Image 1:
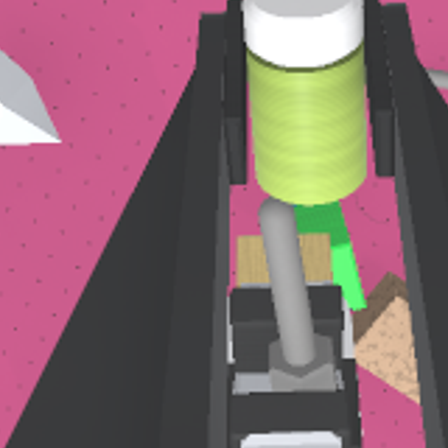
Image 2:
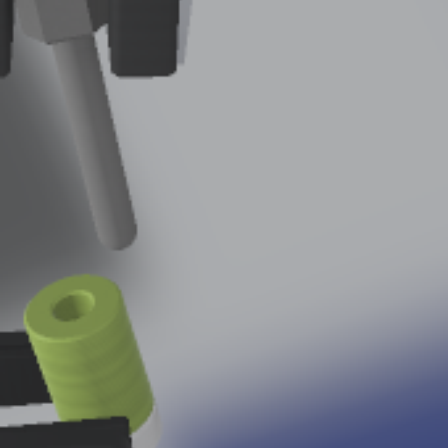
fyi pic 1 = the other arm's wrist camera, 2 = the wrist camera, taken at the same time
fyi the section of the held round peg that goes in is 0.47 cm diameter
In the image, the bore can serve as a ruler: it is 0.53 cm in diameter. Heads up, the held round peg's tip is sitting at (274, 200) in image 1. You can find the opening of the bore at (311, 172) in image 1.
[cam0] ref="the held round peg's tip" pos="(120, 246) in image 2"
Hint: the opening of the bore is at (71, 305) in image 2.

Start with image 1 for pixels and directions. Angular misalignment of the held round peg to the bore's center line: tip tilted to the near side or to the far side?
near side

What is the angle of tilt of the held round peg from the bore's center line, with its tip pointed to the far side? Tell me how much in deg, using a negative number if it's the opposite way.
-3

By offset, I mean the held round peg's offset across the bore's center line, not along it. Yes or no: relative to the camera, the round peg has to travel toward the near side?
Yes

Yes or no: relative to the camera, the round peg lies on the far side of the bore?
Yes

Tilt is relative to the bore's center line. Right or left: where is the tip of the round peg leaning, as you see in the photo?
left
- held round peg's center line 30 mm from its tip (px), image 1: (301, 361)
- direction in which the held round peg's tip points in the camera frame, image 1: [-0.12, -0.84, -0.53]
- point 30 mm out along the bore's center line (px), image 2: (4, 106)
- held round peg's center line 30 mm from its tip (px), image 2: (66, 12)
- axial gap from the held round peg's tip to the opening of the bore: 10.7 mm
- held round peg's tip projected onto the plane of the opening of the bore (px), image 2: (141, 315)
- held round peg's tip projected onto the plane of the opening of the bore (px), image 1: (269, 131)

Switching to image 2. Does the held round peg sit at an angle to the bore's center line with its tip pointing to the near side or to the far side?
near side

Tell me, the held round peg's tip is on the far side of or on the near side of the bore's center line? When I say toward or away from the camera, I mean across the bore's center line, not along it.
near side

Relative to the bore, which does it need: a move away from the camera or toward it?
away
